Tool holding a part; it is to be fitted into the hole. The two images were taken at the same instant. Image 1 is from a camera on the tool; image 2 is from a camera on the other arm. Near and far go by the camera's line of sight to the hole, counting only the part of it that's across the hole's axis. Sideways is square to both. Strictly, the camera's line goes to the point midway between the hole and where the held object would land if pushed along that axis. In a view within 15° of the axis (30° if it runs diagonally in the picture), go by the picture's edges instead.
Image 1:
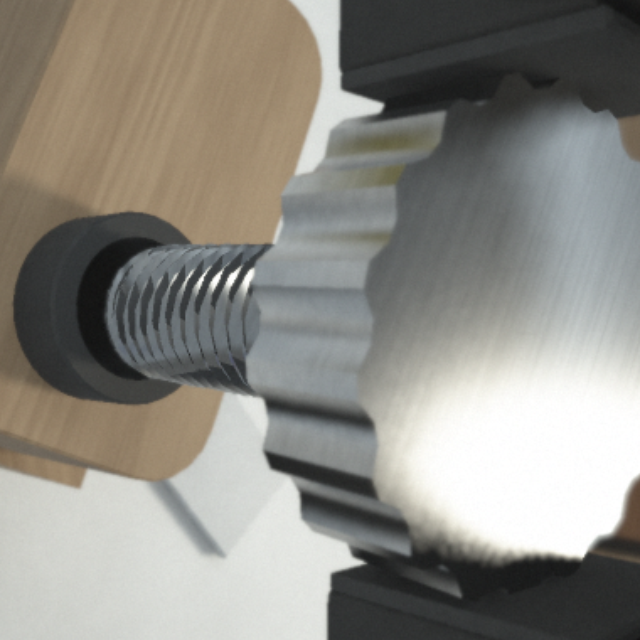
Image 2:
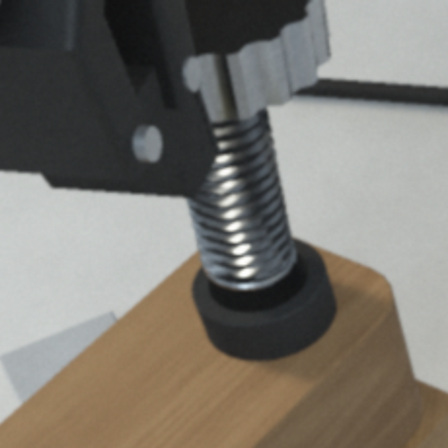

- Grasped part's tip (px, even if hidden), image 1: (162,312)
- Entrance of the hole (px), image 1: (140,308)
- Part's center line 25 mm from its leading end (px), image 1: (298,323)
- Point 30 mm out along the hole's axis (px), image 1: (319,307)
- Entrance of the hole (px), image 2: (258,278)
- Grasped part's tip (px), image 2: (249,262)
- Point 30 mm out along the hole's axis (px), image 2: (210,140)
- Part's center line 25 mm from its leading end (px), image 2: (223,143)
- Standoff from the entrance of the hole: 3.3 mm
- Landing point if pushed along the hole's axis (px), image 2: (254,276)
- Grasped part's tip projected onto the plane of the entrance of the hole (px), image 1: (145,312)
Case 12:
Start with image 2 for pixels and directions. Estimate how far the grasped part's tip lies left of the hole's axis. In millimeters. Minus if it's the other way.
0.5
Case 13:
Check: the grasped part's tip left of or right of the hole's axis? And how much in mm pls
0.5 mm left
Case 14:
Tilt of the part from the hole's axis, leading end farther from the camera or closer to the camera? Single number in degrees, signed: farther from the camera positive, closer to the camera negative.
0
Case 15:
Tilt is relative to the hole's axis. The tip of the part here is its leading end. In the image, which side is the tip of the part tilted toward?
Left
